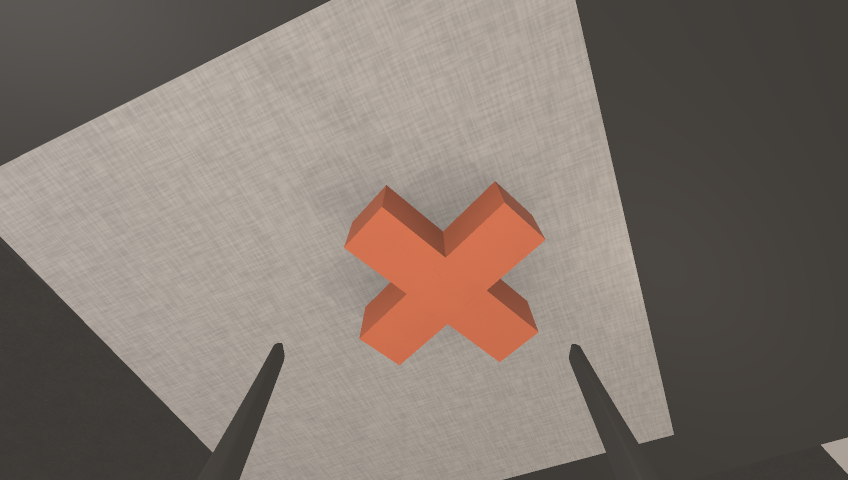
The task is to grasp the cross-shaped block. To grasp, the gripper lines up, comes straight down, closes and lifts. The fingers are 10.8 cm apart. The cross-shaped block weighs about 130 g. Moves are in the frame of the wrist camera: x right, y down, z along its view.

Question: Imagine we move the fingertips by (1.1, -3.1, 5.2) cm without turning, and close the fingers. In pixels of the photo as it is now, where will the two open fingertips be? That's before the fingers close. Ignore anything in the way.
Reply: (340, 260) and (556, 261)

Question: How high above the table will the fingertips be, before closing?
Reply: 1.9 cm

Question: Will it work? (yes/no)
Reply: yes

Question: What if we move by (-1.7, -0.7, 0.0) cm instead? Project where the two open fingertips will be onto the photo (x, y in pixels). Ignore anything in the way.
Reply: (239, 331) and (526, 332)

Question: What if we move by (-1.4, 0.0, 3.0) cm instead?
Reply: (274, 332) and (516, 333)

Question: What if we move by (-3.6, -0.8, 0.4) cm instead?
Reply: (194, 327) and (474, 328)
